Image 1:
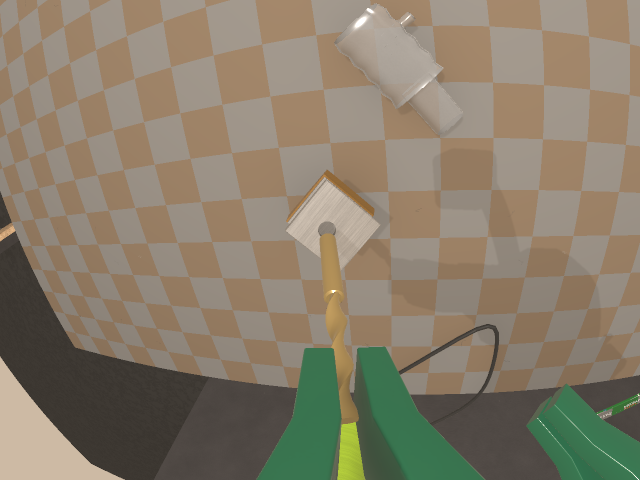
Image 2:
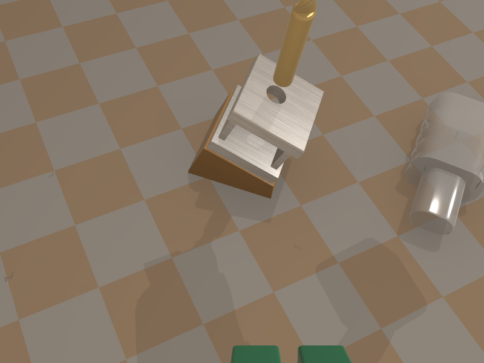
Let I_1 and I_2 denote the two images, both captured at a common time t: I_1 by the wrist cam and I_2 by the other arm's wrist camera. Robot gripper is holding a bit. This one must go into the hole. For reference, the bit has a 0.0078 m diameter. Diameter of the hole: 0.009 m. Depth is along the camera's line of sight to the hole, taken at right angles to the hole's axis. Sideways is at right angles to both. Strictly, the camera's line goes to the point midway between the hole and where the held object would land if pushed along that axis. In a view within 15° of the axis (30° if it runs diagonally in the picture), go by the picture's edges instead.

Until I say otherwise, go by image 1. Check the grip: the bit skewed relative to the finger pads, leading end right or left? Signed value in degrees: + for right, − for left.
-1

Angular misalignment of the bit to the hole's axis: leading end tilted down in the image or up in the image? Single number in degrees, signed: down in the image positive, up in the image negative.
-19

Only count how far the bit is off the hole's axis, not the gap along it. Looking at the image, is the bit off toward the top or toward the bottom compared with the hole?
It's off toward the bottom of the image.
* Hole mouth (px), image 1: (327, 230)
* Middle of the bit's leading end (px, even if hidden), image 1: (327, 239)
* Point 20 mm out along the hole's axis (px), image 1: (329, 239)
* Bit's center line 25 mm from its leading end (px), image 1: (331, 271)
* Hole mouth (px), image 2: (276, 94)
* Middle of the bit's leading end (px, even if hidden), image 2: (282, 79)
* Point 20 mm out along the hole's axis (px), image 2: (299, 64)
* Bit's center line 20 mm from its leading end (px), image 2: (291, 49)
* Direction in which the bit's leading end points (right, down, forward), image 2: [-0.08, 0.35, 0.93]
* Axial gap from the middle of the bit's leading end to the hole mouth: 10 mm
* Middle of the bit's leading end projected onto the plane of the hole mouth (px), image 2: (271, 94)
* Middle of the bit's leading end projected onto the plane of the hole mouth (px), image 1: (326, 234)

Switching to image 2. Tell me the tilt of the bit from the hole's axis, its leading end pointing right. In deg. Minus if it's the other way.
11

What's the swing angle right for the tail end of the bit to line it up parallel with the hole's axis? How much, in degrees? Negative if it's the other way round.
11

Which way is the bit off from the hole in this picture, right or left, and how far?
Left, 2 mm

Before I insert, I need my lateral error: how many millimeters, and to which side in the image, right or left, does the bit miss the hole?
2 mm, left
